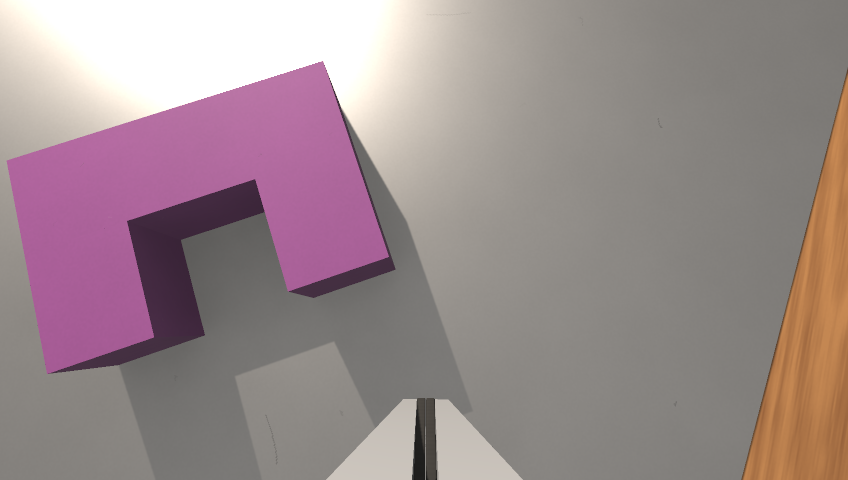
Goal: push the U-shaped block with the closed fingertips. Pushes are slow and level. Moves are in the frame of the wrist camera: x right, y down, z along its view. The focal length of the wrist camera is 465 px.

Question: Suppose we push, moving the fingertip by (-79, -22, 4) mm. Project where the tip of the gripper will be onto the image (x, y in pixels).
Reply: (117, 322)

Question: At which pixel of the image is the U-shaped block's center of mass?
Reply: (213, 208)

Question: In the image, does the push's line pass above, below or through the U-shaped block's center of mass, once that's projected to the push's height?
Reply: Below it

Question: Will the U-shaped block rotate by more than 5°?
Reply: Yes.
